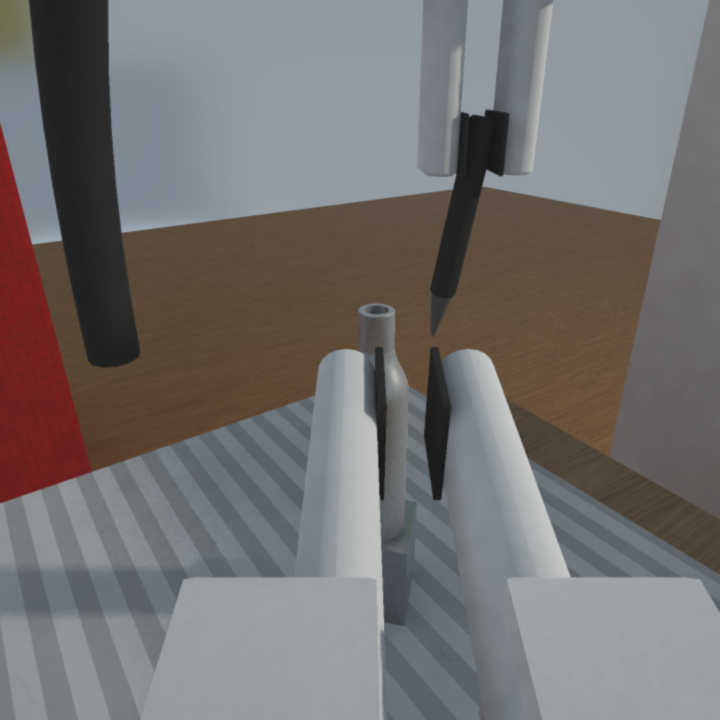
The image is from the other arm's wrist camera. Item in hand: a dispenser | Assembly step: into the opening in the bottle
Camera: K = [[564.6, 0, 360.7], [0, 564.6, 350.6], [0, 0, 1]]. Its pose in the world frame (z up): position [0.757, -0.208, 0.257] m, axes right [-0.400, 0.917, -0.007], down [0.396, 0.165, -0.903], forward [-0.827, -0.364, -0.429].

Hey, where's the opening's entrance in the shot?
[376, 309]

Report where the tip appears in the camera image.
[432, 335]

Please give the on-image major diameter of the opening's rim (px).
25 px

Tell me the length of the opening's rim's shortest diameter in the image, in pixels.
9 px

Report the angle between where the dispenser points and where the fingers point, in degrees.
10°

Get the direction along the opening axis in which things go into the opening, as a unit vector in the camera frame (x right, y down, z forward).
[0.01, 0.90, 0.43]

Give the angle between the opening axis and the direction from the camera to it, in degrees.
69°

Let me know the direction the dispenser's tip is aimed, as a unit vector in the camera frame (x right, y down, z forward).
[-0.17, 0.90, 0.40]

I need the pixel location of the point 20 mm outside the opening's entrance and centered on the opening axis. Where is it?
[376, 265]

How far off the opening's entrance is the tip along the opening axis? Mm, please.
1.5 mm

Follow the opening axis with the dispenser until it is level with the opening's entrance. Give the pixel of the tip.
[432, 338]

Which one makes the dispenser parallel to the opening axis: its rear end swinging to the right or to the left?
left

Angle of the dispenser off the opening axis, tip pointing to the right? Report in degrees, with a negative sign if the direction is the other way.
-10

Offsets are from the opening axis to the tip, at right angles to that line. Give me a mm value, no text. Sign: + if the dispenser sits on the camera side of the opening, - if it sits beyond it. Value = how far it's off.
29.3

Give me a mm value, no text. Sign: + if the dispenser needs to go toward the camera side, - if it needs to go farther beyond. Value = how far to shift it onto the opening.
-29.3

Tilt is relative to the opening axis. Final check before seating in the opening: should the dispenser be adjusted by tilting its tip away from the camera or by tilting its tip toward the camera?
It should be adjusted by tilting its tip 2° away from the camera.

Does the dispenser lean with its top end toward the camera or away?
away

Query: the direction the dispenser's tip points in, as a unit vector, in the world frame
[0.09, -0.15, -0.98]

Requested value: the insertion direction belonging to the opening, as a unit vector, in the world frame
[0.00, 0.00, -1.00]

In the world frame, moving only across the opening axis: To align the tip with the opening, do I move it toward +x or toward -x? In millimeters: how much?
-x, 20.2 mm
